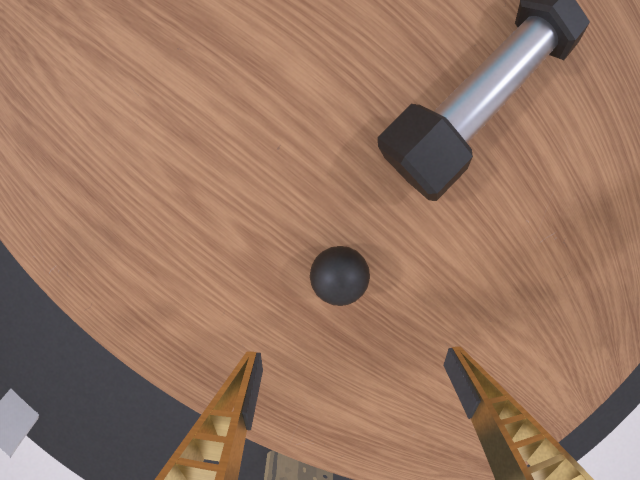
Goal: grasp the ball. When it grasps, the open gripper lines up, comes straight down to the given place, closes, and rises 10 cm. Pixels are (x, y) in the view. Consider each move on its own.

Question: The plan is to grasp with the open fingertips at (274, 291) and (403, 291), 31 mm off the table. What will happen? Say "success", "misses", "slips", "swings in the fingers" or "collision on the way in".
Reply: slips

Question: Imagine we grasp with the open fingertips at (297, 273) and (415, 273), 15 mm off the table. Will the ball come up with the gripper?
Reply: Yes

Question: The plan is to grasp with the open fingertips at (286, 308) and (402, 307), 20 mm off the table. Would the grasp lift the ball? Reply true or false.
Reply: false

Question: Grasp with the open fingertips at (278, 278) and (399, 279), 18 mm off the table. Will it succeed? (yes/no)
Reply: yes

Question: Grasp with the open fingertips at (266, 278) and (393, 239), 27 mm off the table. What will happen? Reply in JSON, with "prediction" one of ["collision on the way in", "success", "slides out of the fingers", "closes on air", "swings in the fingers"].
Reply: {"prediction": "slides out of the fingers"}

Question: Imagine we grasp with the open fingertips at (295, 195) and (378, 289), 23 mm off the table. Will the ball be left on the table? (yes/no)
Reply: yes

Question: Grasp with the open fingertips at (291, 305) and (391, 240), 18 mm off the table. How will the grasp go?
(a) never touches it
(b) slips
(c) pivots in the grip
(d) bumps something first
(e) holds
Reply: e
